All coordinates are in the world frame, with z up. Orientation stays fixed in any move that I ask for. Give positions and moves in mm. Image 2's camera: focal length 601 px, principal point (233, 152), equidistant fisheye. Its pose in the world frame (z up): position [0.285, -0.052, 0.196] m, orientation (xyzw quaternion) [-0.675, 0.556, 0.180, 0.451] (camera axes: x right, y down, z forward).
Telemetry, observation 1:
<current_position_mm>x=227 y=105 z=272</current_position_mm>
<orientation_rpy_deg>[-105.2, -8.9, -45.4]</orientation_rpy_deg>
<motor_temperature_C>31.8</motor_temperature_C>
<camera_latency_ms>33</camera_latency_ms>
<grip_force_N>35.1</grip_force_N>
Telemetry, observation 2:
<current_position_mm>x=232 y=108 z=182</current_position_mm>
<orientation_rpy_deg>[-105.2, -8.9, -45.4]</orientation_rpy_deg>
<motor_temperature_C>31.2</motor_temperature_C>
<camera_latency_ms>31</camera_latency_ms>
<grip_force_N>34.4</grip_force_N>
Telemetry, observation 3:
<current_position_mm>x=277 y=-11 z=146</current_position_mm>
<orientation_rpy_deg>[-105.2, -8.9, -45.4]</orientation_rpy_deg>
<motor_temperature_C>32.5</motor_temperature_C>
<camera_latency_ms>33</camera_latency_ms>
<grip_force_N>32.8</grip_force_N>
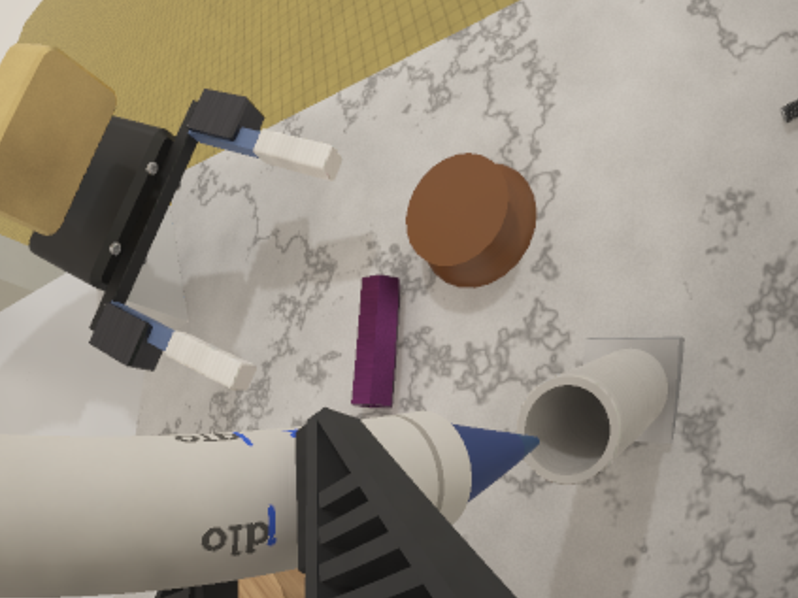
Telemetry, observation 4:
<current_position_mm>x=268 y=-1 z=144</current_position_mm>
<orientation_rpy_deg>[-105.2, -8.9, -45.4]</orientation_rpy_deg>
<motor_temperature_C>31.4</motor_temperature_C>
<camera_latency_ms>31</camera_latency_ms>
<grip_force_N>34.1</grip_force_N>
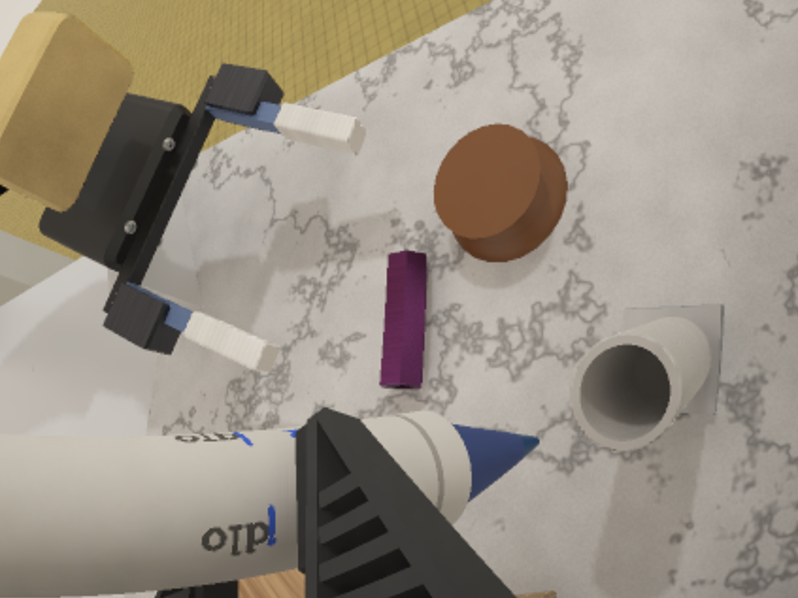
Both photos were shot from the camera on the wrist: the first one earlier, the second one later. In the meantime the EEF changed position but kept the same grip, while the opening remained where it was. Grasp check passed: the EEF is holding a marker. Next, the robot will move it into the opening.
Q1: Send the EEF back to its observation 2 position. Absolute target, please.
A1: x=232 y=108 z=182
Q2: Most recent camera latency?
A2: 31 ms
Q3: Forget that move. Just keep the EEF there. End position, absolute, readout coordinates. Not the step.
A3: x=268 y=-1 z=144
